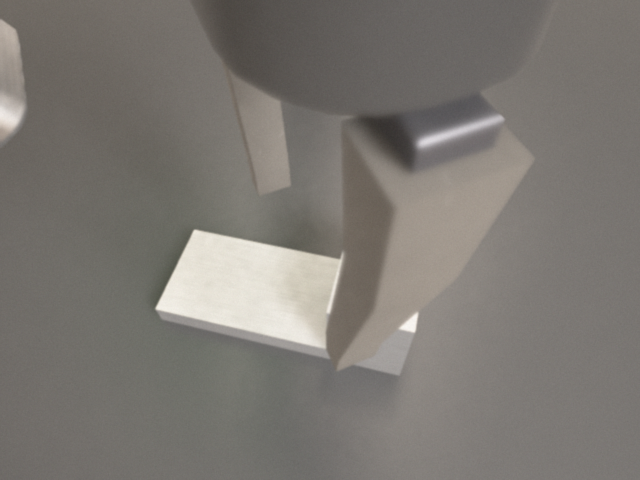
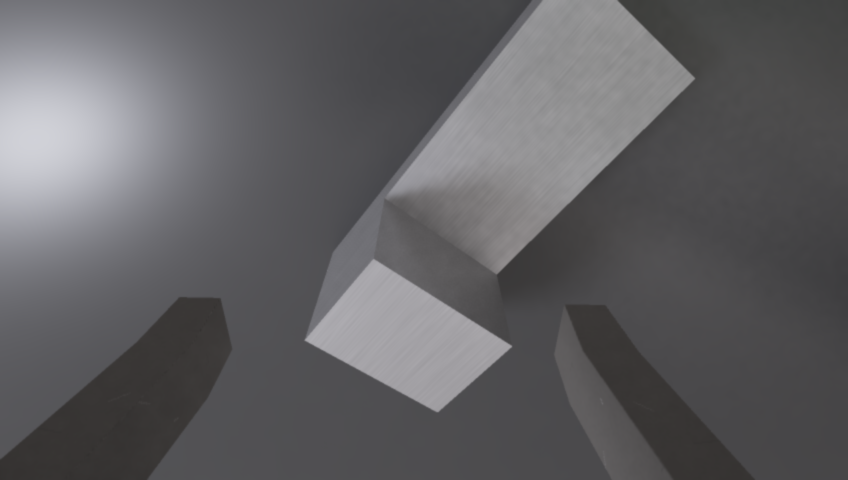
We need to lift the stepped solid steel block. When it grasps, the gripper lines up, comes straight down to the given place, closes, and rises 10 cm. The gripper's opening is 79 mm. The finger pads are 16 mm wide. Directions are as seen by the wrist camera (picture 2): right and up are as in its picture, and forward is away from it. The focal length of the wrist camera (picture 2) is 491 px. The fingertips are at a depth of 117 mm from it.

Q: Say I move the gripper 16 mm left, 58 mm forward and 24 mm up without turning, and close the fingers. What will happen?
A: It slips out as the fingers close.
